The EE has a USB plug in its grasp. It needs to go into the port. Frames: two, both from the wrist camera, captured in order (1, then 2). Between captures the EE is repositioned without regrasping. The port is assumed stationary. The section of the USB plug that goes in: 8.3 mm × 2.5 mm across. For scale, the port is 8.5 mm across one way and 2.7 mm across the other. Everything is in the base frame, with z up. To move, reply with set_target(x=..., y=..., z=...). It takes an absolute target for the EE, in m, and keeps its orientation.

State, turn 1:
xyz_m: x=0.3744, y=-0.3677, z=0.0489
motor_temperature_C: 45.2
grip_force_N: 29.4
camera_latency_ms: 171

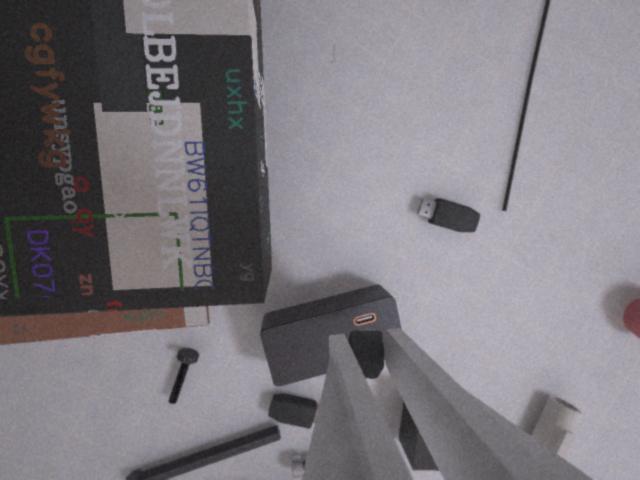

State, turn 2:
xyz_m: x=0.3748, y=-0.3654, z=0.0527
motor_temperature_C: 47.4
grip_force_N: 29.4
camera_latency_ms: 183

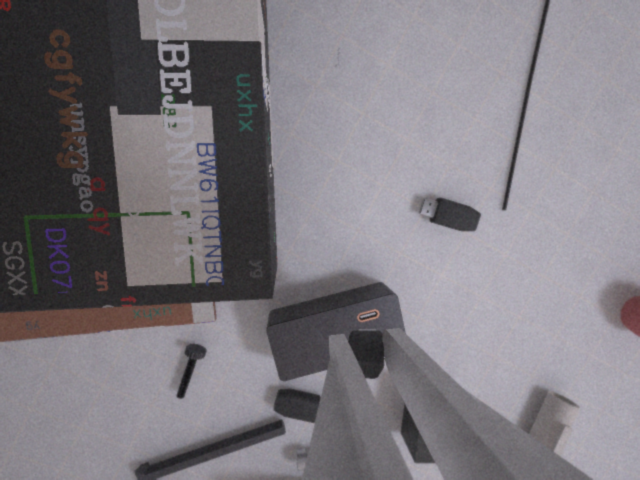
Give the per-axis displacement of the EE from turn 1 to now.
x=0.0004, y=0.0023, z=0.0038
